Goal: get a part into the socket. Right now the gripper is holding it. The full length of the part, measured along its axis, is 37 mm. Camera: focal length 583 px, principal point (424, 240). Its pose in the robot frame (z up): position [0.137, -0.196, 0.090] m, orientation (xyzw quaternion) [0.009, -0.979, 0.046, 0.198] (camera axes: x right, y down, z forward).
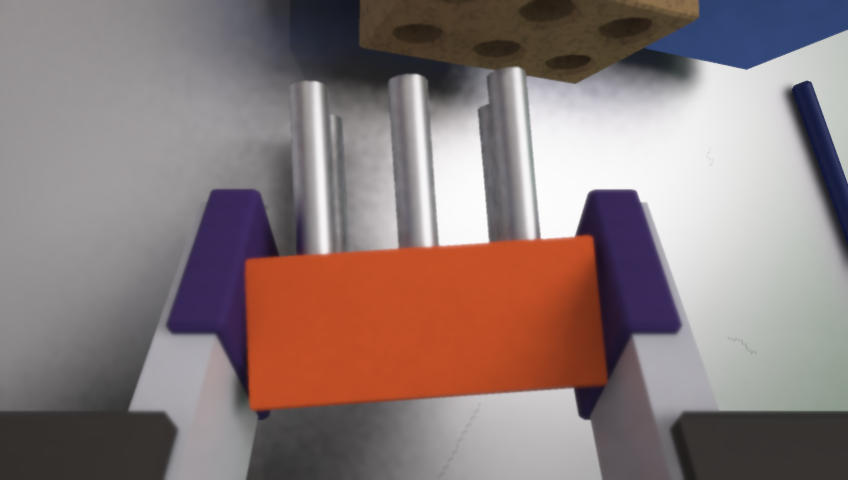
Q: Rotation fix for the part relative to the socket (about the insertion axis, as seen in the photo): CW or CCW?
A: CW
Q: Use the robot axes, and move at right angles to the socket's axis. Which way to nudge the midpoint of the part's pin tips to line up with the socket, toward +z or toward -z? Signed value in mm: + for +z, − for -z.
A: 6.9
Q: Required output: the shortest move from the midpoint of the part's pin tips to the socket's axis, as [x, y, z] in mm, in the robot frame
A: [-12.9, 0.0, 6.9]
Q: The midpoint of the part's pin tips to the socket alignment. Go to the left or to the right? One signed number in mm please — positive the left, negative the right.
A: -14.6
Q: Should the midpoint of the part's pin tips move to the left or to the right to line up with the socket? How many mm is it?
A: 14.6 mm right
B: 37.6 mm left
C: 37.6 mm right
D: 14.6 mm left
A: A
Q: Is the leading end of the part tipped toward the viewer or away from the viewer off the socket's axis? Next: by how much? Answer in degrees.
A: away, 1°
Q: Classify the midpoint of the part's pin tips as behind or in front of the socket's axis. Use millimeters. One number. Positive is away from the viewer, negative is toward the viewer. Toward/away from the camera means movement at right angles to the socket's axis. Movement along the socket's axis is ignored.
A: 0.3
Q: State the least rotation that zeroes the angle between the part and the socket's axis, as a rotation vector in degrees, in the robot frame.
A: [-2, 0, -3]
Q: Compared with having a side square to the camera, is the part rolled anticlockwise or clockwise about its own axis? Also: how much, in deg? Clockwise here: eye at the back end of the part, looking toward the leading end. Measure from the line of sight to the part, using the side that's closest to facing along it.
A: 0°
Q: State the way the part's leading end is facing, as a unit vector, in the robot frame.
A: [0.06, -1.00, -0.04]
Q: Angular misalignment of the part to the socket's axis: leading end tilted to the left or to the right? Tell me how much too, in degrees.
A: left, 4°
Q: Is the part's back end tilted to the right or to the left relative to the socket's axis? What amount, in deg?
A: right, 4°
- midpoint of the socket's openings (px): (520, 35)
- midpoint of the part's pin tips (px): (408, 99)
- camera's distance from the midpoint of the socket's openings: 8.1 cm
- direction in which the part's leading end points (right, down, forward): [-0.07, -0.99, 0.11]
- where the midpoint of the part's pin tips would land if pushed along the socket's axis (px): (409, 39)
